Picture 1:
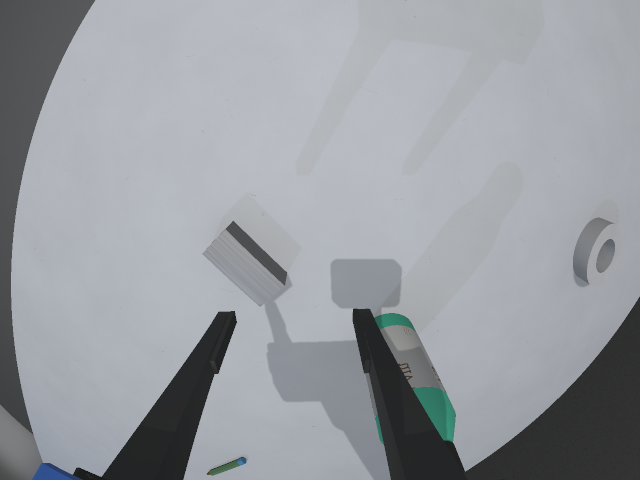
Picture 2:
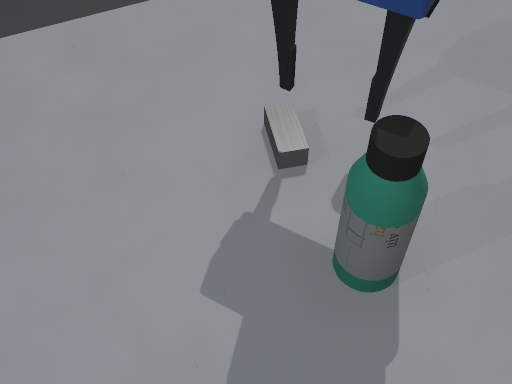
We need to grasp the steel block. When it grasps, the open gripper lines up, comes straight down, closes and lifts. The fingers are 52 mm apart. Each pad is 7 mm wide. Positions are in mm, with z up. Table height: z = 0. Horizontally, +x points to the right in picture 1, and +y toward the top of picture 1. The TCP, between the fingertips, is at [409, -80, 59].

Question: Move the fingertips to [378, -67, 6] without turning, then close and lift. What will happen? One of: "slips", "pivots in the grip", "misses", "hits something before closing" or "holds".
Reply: holds

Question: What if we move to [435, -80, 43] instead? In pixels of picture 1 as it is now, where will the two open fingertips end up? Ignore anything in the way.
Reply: [294, 298] and [398, 294]

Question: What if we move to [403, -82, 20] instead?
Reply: [241, 281] and [332, 279]
